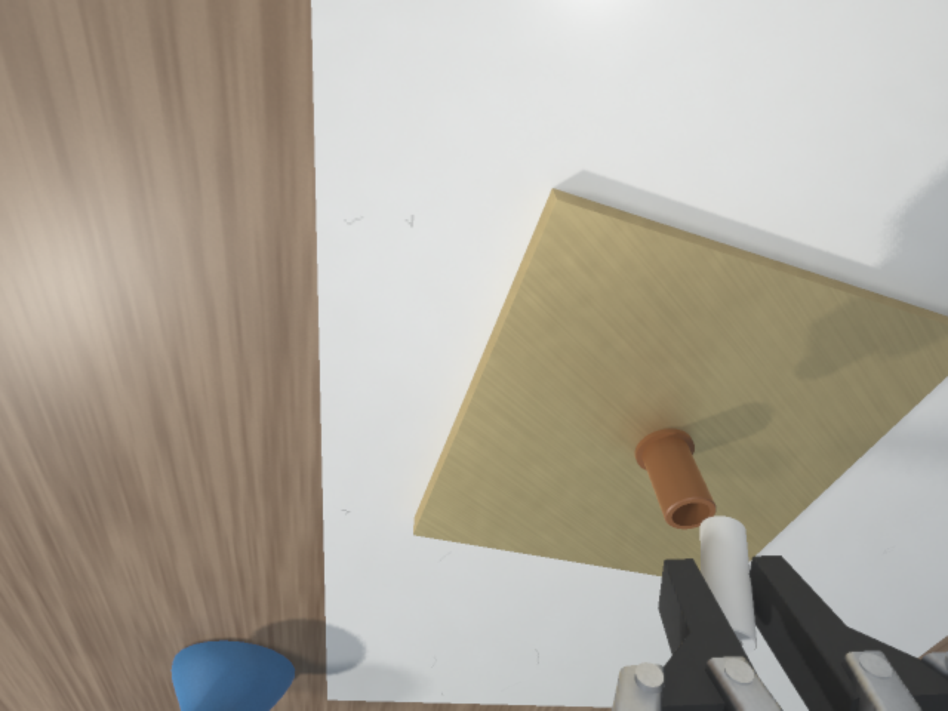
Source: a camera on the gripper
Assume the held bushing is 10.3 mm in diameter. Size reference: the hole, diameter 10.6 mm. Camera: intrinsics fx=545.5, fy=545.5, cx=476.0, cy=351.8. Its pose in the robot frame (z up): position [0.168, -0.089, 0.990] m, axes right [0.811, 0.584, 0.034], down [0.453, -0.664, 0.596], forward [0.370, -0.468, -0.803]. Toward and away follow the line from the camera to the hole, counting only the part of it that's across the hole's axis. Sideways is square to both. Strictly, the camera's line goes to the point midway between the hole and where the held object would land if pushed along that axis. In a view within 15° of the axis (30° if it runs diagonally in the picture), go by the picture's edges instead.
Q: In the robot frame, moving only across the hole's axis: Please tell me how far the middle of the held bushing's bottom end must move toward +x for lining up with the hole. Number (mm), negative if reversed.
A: +7.9
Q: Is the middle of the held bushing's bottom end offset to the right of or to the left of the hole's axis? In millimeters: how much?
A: Right, 5.8 mm
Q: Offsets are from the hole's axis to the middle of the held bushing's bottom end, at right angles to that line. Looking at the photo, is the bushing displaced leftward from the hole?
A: No
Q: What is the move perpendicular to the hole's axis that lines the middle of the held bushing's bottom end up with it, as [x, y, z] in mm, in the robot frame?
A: [7.9, -10.5, 0.0]
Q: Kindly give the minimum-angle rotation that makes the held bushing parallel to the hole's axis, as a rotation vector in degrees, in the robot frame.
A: [-12, 15, 0]
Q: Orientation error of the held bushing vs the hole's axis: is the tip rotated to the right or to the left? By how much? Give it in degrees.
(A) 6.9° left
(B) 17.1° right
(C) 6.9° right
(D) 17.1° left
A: B
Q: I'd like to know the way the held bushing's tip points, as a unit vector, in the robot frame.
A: [0.25, 0.20, -0.95]
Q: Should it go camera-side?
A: No.
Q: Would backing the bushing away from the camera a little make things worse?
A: No
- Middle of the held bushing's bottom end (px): (722, 529)
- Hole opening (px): (690, 514)
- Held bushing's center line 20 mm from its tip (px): (727, 605)
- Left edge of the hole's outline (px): (672, 520)
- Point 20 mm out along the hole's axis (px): (718, 580)
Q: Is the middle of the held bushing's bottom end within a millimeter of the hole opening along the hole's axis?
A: No
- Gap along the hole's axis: 14.4 mm
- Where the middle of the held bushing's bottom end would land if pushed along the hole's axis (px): (701, 483)
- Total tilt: 18.8°
